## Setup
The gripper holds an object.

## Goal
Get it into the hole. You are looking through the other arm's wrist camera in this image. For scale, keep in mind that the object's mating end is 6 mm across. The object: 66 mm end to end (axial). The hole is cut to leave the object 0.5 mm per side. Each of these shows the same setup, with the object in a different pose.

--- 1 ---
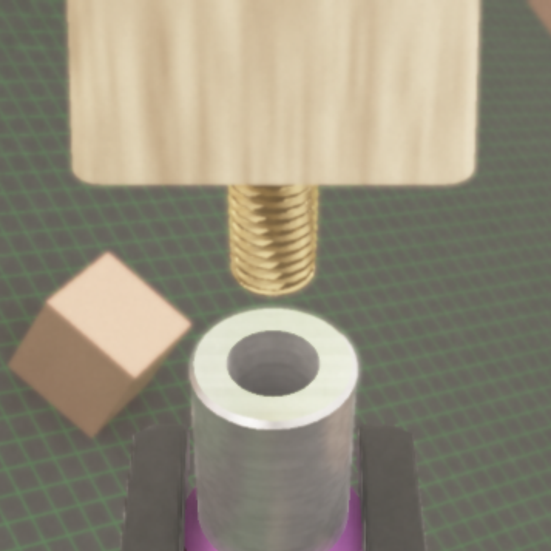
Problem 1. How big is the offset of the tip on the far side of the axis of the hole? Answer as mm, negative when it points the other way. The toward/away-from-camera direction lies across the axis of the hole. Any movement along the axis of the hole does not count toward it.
0.0
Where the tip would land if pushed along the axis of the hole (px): (273, 362)

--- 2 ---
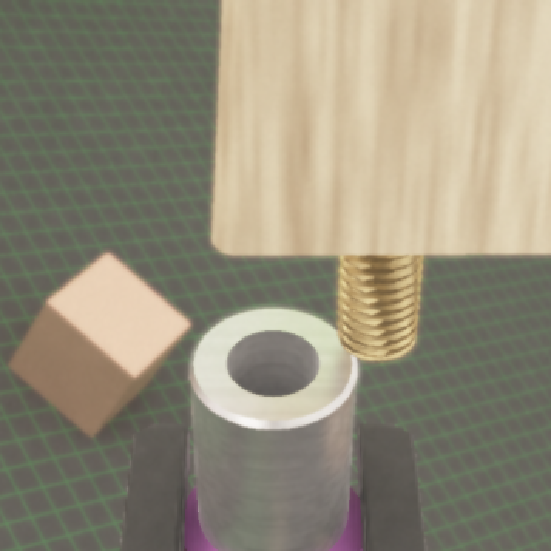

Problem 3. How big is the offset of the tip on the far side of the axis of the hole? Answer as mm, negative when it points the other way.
1.7
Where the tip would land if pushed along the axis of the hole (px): (375, 350)

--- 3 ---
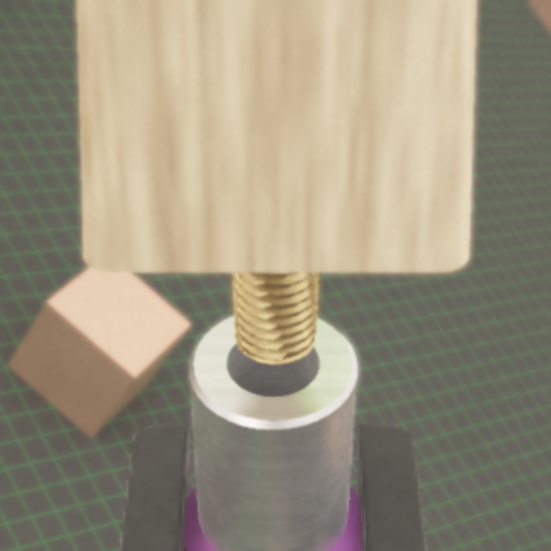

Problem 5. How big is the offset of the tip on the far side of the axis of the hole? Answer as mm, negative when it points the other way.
-1.3
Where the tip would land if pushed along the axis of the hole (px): (275, 375)

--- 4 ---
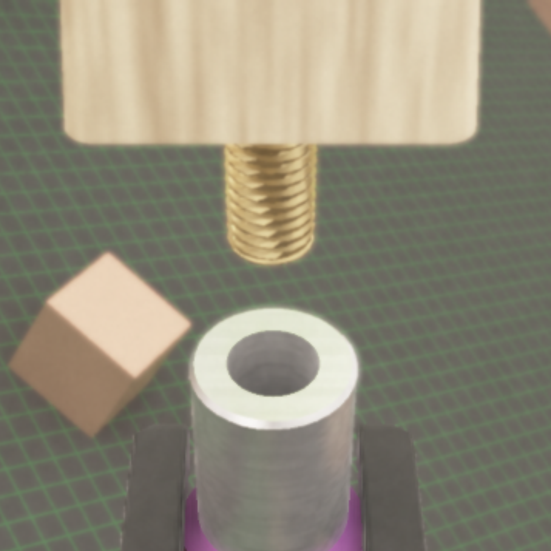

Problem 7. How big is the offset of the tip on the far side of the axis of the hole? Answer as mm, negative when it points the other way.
0.1
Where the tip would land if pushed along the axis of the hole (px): (271, 361)

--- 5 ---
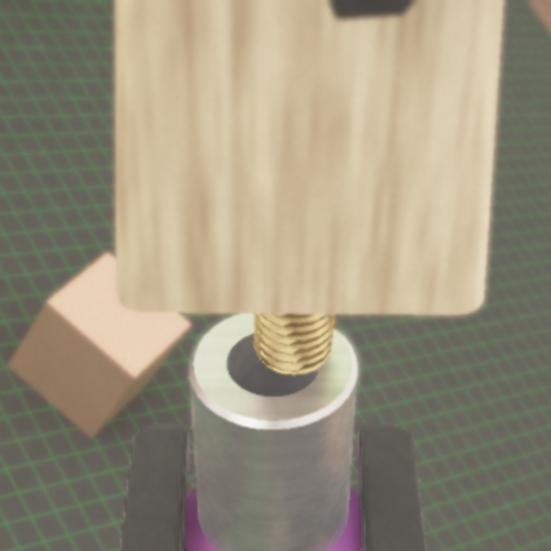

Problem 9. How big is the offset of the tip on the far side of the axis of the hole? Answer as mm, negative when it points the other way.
1.3
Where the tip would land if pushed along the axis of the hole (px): (293, 350)

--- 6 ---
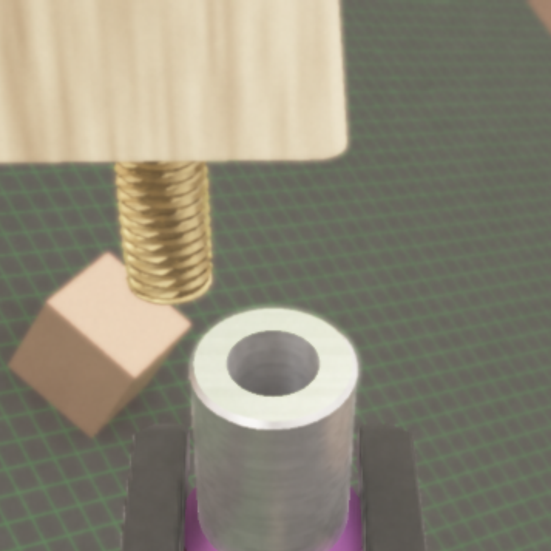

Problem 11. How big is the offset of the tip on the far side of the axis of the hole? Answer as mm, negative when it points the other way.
-1.5
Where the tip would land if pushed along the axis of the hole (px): (176, 381)
